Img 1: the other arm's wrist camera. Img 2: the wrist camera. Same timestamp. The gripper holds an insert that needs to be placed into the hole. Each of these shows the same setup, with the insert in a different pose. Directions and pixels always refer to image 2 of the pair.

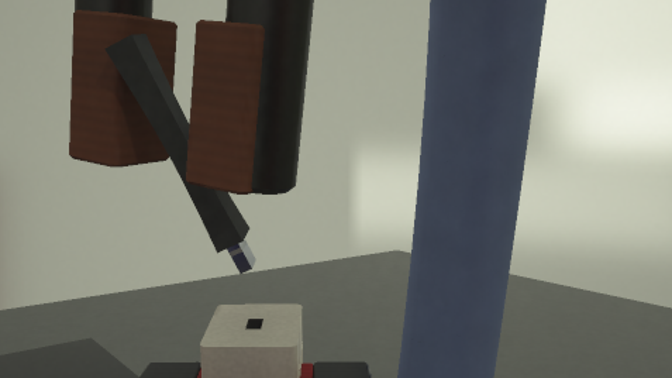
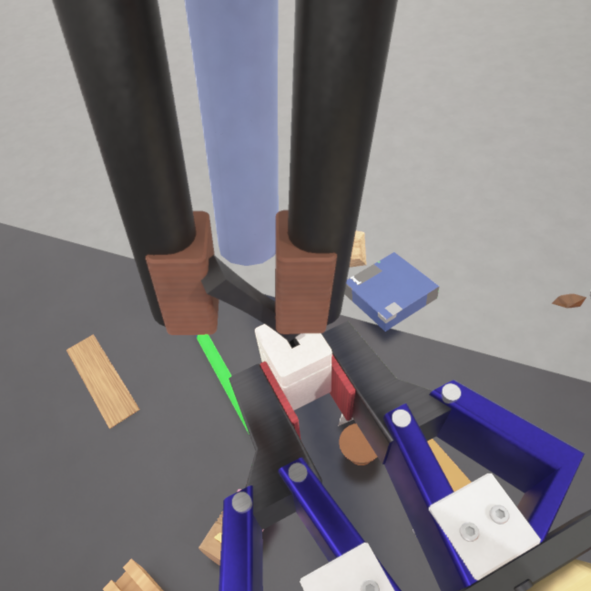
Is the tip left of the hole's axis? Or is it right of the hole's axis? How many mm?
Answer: right, 2.0 mm

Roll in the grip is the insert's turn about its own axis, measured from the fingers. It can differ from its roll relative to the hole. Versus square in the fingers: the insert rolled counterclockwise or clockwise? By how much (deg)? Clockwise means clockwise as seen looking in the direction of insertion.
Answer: counterclockwise, 26.2°

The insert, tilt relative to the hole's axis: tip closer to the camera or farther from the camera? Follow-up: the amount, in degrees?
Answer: farther, 12.1°
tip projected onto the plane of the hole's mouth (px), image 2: (301, 355)

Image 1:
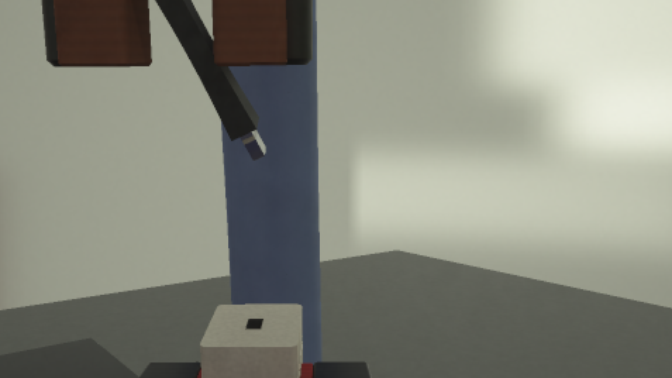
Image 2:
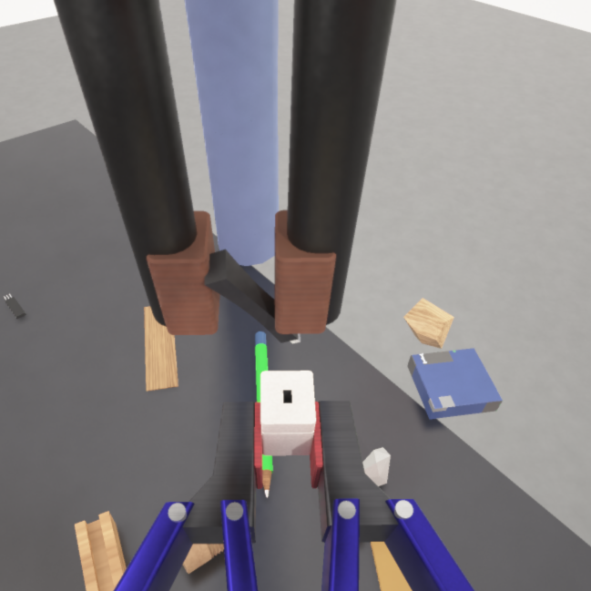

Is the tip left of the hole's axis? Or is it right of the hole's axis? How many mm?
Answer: right, 1.3 mm

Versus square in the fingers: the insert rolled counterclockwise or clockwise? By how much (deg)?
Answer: counterclockwise, 3.0°

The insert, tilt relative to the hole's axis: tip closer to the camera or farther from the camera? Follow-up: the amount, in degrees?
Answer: farther, 15.9°
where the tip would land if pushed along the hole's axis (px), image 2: (292, 392)
